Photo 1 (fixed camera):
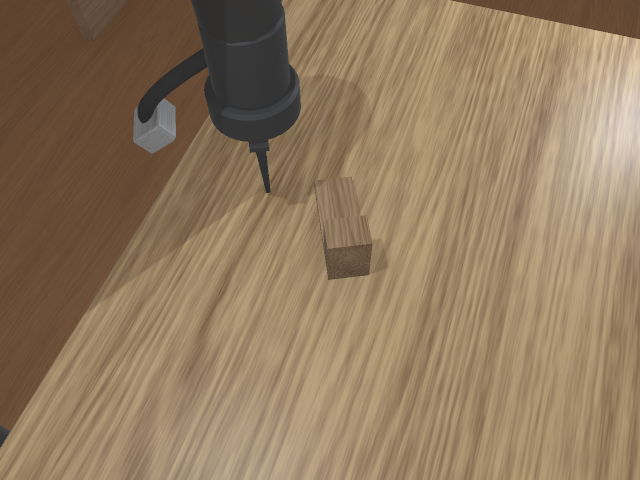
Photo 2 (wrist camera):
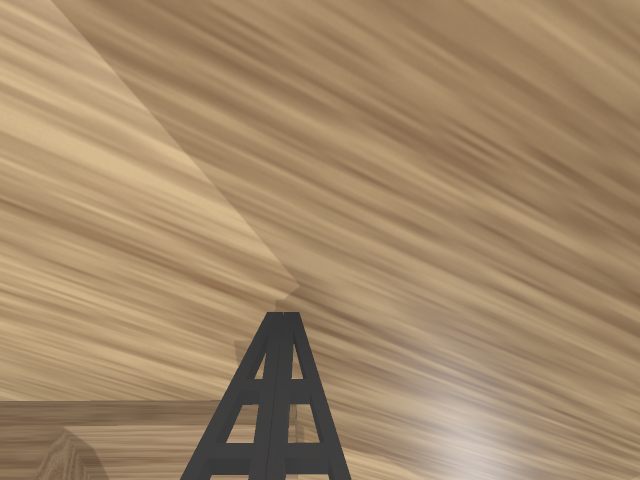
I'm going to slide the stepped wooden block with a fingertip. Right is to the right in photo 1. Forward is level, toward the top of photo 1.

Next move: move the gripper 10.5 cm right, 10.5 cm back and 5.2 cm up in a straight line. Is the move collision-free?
No
